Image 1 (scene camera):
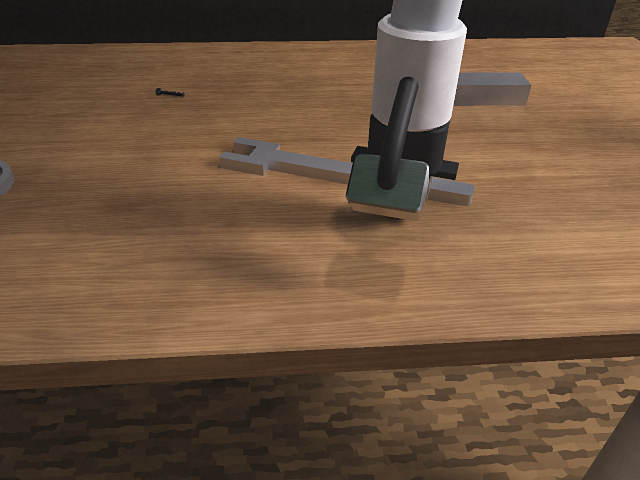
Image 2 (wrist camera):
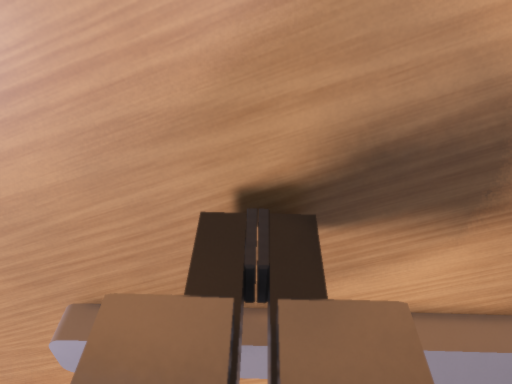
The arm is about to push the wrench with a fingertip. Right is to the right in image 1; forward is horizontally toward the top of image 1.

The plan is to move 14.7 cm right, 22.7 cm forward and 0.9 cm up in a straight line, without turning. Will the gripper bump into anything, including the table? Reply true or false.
true
